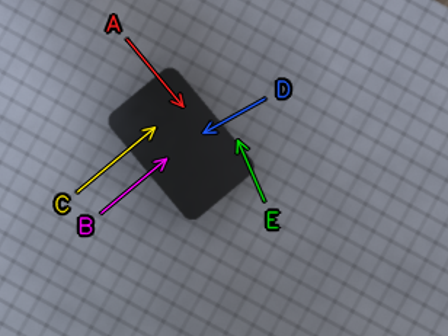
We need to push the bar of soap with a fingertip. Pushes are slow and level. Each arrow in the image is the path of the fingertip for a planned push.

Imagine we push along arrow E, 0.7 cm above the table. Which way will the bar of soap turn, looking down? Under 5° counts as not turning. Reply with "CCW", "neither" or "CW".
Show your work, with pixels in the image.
The push goes from [264, 201] to [237, 140].
In the image, it goes mostly up.
The center of mass is at [182, 144].
The push's line passes right of the center of mass.
Pushing up, right of the center of mass, turns it counterclockwise.
Answer: CCW
